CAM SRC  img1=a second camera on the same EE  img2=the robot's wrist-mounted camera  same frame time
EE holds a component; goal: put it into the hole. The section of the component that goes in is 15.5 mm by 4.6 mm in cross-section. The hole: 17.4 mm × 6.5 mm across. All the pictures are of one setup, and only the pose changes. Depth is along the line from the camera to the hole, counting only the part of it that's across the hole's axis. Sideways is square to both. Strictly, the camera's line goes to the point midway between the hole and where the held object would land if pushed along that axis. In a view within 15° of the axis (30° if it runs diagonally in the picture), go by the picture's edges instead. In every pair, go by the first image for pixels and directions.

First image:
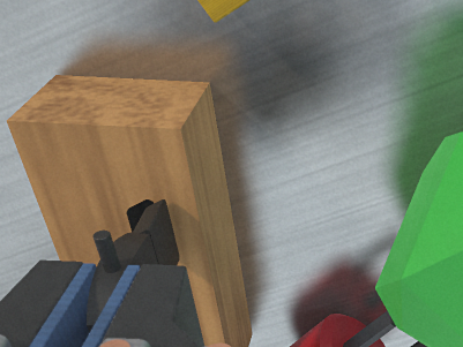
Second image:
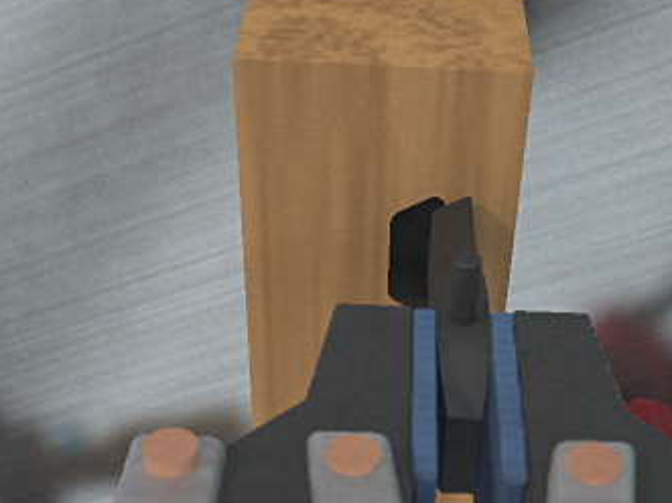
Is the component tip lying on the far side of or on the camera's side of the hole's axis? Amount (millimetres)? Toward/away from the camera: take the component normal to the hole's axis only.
3.9 mm to the camera's side
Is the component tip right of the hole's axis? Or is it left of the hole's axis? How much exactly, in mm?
2.1 mm right
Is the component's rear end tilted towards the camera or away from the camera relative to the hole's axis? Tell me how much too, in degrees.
0 deg
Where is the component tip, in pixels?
(162, 228)

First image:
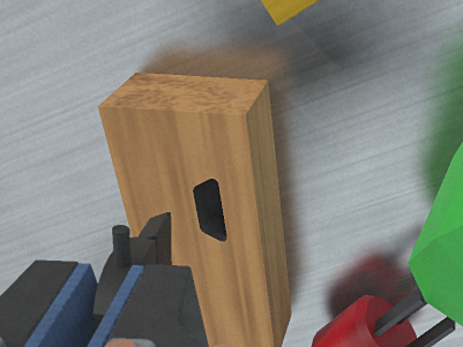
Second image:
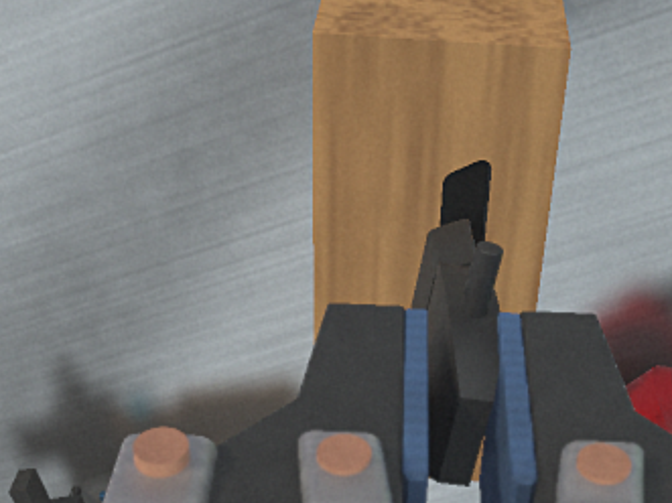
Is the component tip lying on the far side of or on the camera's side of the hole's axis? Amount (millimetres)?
1.6 mm to the camera's side
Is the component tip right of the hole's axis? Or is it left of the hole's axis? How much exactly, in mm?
5.4 mm left
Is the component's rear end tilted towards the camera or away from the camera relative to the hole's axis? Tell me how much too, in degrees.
6 deg towards
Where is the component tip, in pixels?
(160, 241)

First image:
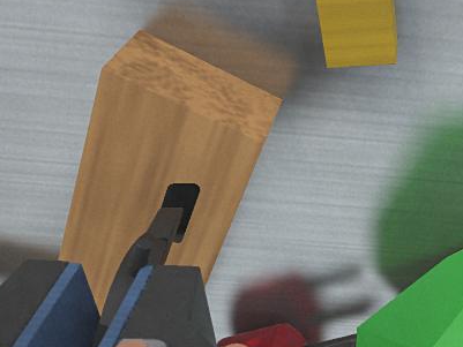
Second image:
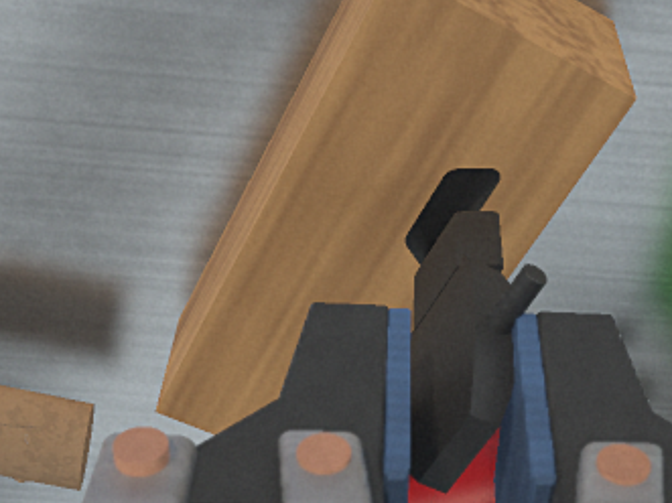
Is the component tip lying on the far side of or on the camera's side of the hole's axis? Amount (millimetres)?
0.6 mm to the camera's side
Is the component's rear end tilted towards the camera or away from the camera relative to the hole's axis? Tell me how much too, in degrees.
0 deg
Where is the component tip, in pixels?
(164, 230)

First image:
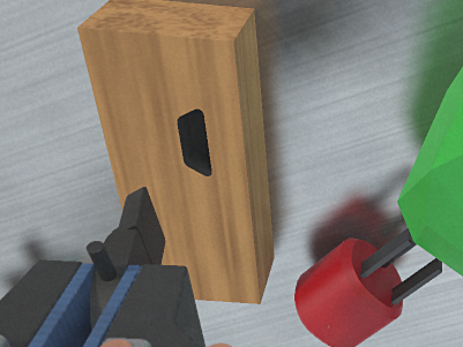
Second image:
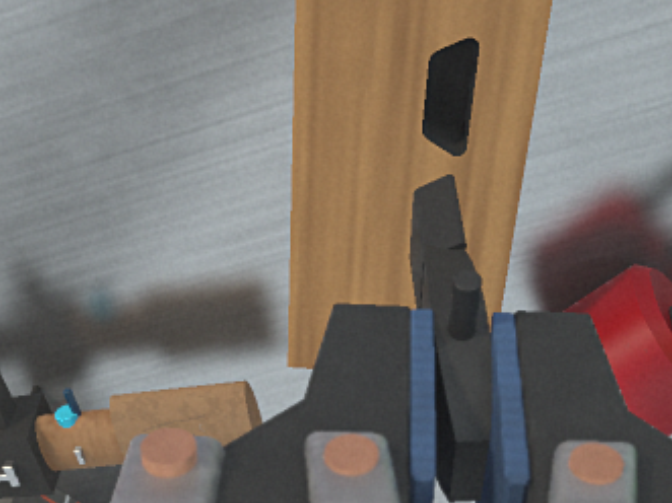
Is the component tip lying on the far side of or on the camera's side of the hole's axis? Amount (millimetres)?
2.8 mm to the far side
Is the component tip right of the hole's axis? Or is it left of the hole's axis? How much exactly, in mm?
1.3 mm left
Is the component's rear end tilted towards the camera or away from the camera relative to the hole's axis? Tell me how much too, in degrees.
5 deg away
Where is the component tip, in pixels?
(145, 214)

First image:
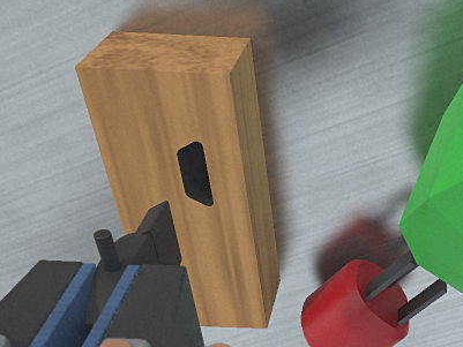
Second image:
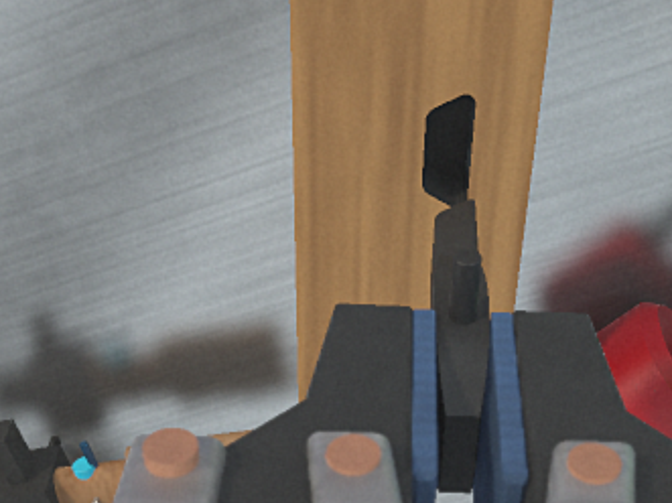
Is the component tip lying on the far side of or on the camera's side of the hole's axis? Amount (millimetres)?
0.0 mm
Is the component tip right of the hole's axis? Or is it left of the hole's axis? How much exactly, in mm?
0.0 mm
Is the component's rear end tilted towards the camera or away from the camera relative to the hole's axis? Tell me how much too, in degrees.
0 deg
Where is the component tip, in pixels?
(165, 230)
